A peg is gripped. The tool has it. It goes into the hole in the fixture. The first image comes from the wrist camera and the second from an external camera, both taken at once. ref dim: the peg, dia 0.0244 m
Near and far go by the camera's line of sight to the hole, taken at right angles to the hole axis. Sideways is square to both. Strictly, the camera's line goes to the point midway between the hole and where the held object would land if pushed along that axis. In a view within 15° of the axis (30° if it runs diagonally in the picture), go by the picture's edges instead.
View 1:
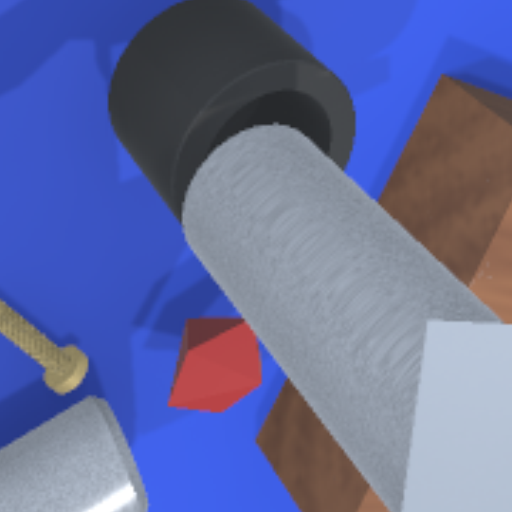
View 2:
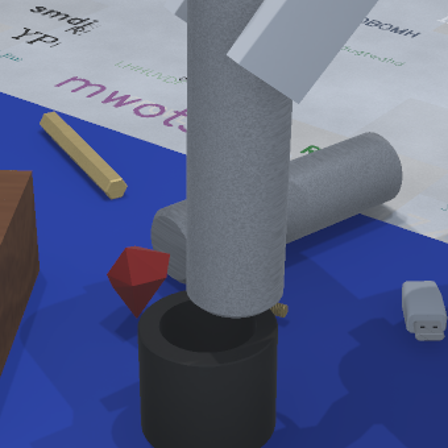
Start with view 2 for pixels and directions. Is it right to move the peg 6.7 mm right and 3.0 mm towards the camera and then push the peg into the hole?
Not yet. That move goes the wrong way. Shift the peg 6.7 mm left and 3.0 mm towards the camera. Then guide it straight in.

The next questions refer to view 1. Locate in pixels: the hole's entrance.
(269, 156)

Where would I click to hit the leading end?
(248, 189)

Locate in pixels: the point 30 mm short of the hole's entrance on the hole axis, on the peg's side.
(358, 253)

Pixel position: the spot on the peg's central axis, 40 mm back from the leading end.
(376, 331)

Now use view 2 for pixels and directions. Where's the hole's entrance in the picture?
(208, 324)

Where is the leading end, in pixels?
(234, 294)

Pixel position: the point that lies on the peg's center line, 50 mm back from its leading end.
(239, 116)

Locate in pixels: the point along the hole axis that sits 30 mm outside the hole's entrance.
(207, 221)

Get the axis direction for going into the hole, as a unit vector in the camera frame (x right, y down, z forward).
[-0.03, 0.86, 0.51]

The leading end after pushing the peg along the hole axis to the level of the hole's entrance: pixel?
(234, 317)

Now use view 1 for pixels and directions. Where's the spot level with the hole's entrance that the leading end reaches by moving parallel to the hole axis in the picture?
(229, 168)

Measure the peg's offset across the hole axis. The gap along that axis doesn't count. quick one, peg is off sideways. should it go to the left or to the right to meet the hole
to the right

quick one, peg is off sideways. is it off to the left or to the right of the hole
to the left
